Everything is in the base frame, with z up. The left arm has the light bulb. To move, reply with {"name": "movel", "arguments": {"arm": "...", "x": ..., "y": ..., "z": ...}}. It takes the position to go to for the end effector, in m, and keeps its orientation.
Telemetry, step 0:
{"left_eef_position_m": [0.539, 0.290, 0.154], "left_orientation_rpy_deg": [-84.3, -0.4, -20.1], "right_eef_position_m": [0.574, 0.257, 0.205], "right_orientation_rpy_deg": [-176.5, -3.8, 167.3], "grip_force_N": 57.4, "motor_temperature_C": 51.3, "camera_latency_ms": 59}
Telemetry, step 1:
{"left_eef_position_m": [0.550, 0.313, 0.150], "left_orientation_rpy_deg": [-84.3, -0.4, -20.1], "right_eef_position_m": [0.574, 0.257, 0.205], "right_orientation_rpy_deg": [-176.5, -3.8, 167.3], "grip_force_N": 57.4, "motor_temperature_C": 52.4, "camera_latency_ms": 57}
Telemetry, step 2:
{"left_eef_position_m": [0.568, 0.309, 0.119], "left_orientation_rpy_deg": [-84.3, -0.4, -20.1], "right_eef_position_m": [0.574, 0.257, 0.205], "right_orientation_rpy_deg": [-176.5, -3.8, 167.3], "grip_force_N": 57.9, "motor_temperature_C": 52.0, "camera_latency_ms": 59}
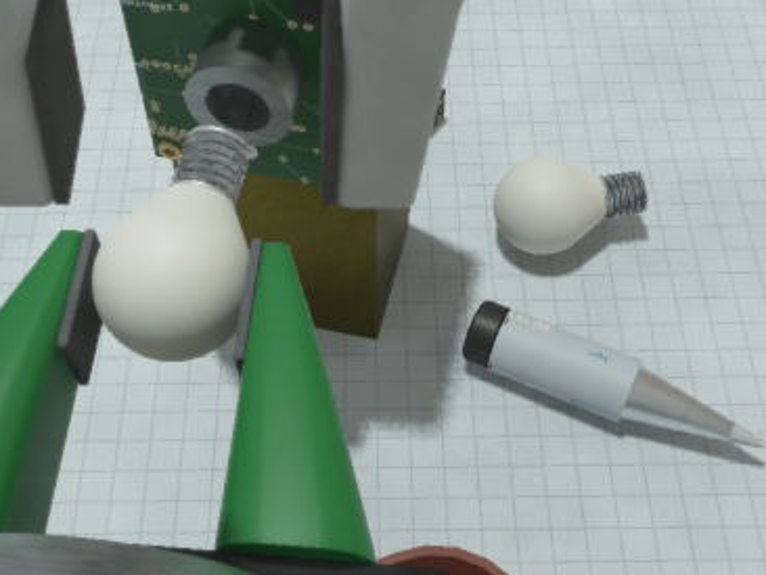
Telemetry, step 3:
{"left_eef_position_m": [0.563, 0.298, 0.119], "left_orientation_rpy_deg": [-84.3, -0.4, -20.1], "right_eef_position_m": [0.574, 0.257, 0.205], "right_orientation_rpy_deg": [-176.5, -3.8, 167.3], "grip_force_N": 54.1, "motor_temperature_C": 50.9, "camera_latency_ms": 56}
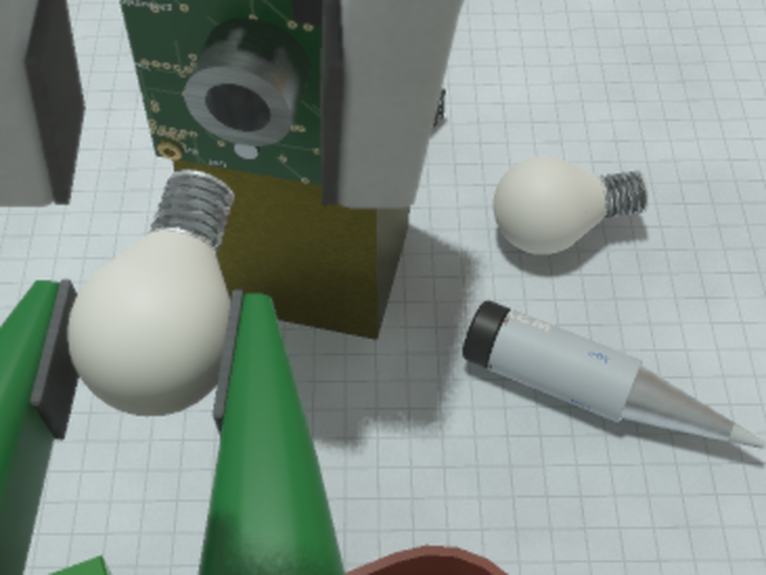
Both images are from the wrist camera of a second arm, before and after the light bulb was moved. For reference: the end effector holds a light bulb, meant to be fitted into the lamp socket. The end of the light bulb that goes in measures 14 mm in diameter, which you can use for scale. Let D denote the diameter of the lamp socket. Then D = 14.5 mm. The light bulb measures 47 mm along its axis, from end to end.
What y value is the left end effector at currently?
0.298
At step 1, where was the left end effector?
[0.550, 0.313, 0.150]
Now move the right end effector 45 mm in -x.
{"name": "movel", "arguments": {"arm": "right", "x": 0.529, "y": 0.257, "z": 0.205}}
